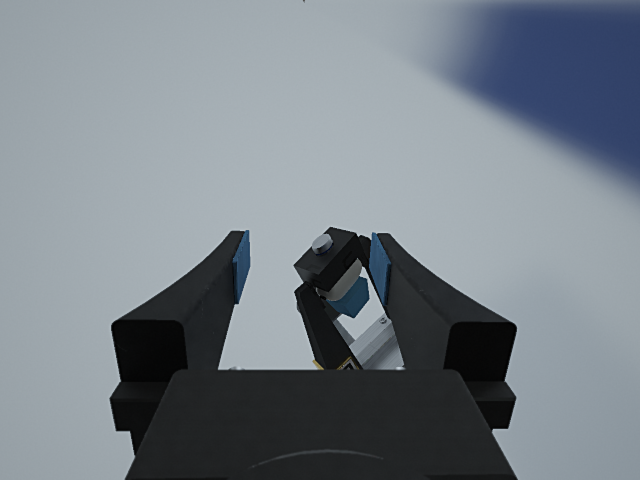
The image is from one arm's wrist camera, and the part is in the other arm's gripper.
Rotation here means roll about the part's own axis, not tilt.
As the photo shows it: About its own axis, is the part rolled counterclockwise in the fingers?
Yes
